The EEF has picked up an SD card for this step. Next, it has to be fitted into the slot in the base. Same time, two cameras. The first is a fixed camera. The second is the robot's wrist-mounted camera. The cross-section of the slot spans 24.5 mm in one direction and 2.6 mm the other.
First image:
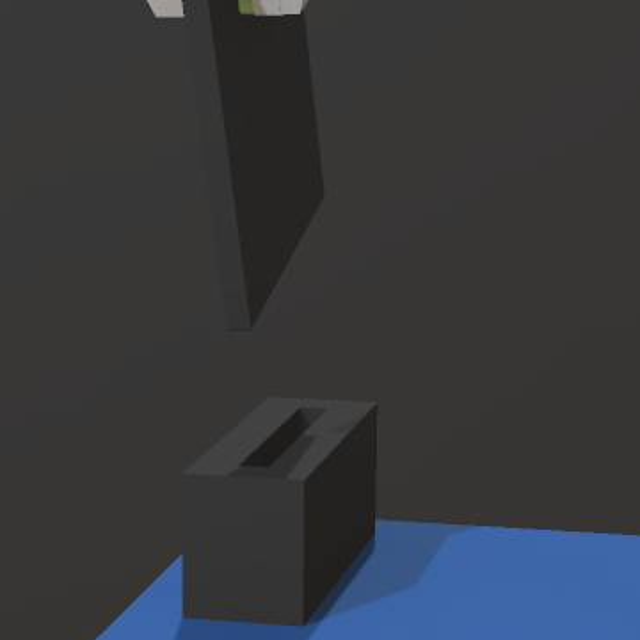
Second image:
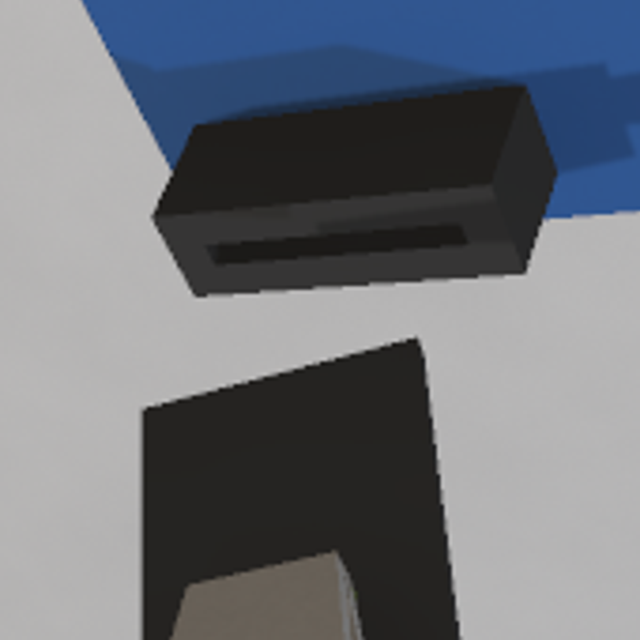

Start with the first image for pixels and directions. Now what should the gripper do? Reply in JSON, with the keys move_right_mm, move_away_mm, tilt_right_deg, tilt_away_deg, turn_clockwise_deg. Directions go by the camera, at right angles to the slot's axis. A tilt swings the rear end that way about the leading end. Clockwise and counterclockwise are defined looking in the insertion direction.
{"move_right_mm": 0.8, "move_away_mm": -0.6, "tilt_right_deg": 7, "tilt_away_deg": 19, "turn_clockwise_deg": -4}
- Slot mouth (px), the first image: [285, 435]
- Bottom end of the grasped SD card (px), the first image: [277, 262]
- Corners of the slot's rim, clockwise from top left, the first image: [238, 465], [300, 407], [328, 408], [268, 467]
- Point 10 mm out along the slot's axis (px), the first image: [286, 322]
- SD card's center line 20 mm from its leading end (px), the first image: [251, 45]
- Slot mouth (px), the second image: [332, 245]
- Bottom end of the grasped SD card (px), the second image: [280, 380]
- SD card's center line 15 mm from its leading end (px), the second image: [288, 515]
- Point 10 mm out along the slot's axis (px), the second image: [299, 328]
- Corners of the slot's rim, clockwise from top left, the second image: [204, 245], [460, 223], [469, 245], [214, 265]
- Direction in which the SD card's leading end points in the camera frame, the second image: [0.03, -0.76, 0.65]
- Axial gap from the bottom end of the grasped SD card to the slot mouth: 15 mm
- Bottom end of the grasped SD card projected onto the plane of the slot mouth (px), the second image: [330, 252]
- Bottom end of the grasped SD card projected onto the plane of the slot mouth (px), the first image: [276, 434]
